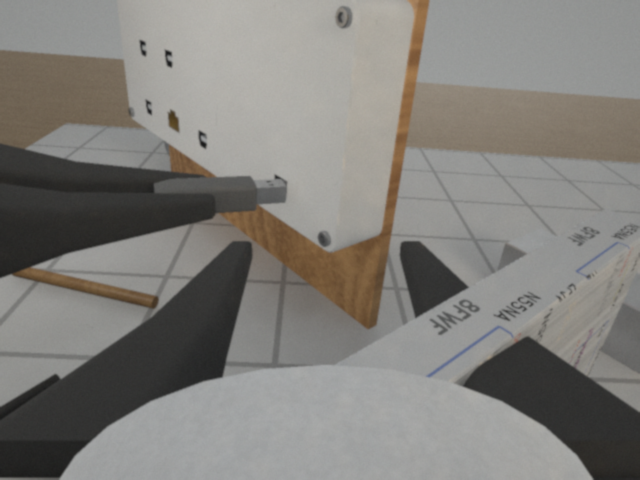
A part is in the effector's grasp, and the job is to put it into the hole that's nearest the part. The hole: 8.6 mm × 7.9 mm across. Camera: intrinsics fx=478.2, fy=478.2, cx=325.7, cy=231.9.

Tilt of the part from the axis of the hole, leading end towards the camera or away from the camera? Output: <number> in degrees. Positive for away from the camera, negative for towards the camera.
-18
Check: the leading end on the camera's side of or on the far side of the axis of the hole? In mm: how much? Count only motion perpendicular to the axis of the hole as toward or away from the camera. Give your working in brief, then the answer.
Leading end at (284, 191), hole at (280, 186)
Gap along the axis ≈ 1.6 mm
Pushed straight in, it lands at (287, 190)
Its miss has a component of 5.7 px towards the camera
Scale that way ≈ 1.38 px/mm
Offset = 5.7 / 1.38 = 4.1 mm
So: Camera's side, 4.1 mm
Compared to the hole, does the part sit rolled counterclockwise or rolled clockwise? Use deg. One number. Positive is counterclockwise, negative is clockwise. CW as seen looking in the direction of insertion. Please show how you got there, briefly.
Across its leading end, its midline runs from (283, 200) to (284, 182)
Matched to the hole, that would run from (283, 199) to (284, 182)
So it's rolled about 2° counterclockwise
So: 2
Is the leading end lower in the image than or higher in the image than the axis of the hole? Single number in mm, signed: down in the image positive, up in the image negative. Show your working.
Leading end at (284, 191), hole at (280, 186)
Gap along the axis ≈ 1.6 mm
Pushed straight in, it lands at (287, 190)
Its miss has a component of 5.2 px down in the image
Scale that way ≈ 2.55 px/mm
Offset = 5.2 / 2.55 = 2.0 mm
So: 2.0
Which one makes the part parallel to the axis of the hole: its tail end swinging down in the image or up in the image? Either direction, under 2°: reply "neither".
Down
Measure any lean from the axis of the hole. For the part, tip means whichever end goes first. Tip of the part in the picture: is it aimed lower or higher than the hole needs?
lower
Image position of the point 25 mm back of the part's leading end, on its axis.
(219, 194)
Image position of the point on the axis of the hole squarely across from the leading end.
(277, 187)
